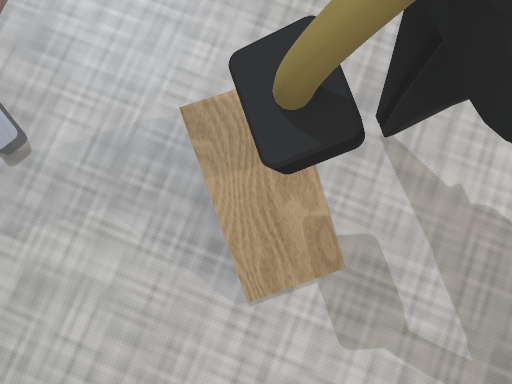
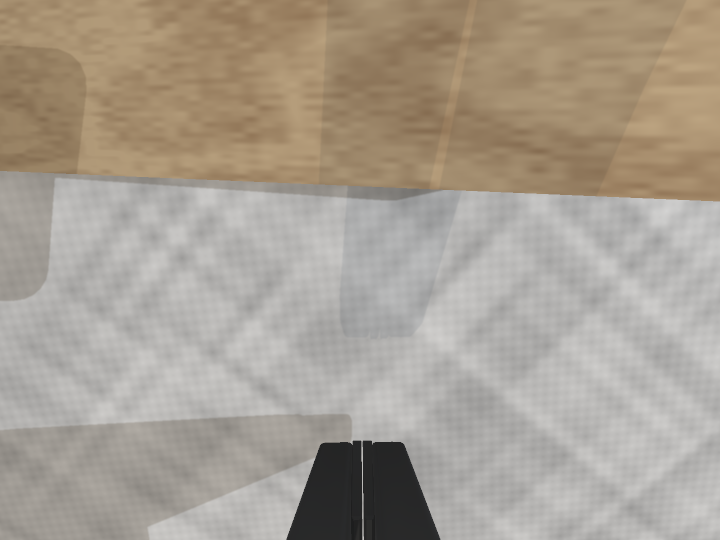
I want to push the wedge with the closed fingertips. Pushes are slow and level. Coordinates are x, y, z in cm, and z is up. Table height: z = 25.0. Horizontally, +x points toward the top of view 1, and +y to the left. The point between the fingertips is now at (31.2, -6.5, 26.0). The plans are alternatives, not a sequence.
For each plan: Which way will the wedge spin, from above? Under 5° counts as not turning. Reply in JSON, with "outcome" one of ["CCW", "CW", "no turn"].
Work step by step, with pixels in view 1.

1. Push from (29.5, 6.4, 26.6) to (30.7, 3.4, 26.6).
Center of mass: (257, 168)
Path: (160, 150) to (213, 129)
Looking along the push, its line passes 3.0 cm left of the center of mass.
Pushing on the left turns it clockwise.
Answer: {"outcome": "CW"}

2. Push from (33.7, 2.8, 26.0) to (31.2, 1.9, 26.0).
Center of mass: (257, 168)
Path: (226, 85) to (240, 125)
The line of the push goes through the center of mass.
That leaves almost no lever to turn it.
Answer: {"outcome": "no turn"}

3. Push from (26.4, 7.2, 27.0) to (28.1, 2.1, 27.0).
Center of mass: (257, 168)
Path: (142, 205) to (236, 173)
The line of the push goes through the center of mass.
That leaves almost no lever to turn it.
Answer: {"outcome": "no turn"}

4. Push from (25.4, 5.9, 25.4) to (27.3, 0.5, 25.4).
Center of mass: (257, 168)
Path: (170, 225) to (265, 192)
Looking along the push, its line passes 1.3 cm right of the center of mass.
Pushing on the right turns it counterclockwise.
Answer: {"outcome": "CCW"}

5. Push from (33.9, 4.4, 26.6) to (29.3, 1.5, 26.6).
Center of mass: (257, 168)
Path: (198, 78) to (247, 154)
The line of the push goes through the center of mass.
That leaves almost no lever to turn it.
Answer: {"outcome": "no turn"}

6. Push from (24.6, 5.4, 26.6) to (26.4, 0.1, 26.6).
Center of mass: (257, 168)
Path: (176, 238) to (271, 205)
Looking along the push, its line passes 2.3 cm right of the center of mass.
Pushing on the right turns it counterclockwise.
Answer: {"outcome": "CCW"}

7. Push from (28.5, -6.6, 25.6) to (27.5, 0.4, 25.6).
Center of mass: (257, 168)
Path: (387, 172) to (267, 189)
Looking along the push, its line passes 1.1 cm left of the center of mass.
Pushing on the left turns it clockwise.
Answer: {"outcome": "CW"}

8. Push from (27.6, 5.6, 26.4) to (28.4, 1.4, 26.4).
Center of mass: (257, 168)
Path: (174, 184) to (249, 170)
The line of the push goes through the center of mass.
That leaves almost no lever to turn it.
Answer: {"outcome": "no turn"}
